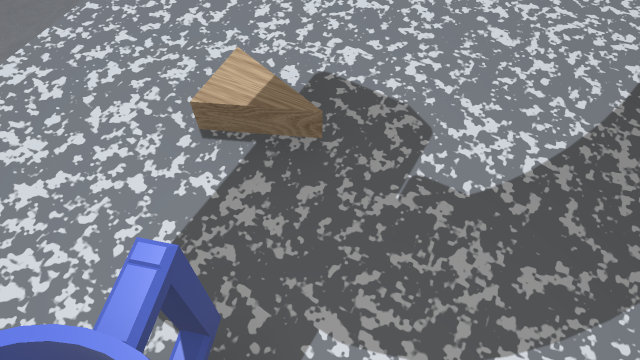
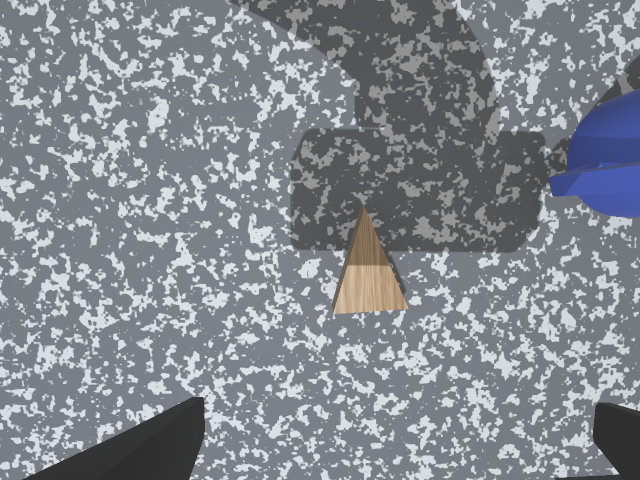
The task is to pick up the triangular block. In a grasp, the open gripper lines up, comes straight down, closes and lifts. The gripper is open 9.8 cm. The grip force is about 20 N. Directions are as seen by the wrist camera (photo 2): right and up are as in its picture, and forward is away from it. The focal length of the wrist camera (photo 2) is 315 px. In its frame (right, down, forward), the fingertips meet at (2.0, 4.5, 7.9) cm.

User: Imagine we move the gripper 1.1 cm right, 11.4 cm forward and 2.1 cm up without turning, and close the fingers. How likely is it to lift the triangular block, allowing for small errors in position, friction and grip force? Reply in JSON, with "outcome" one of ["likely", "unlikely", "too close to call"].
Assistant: {"outcome": "too close to call"}

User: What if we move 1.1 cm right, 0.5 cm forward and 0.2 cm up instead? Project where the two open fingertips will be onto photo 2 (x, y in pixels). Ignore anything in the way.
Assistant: (252, 398) and (617, 403)

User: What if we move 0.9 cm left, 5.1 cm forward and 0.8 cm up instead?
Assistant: (229, 327) and (465, 330)
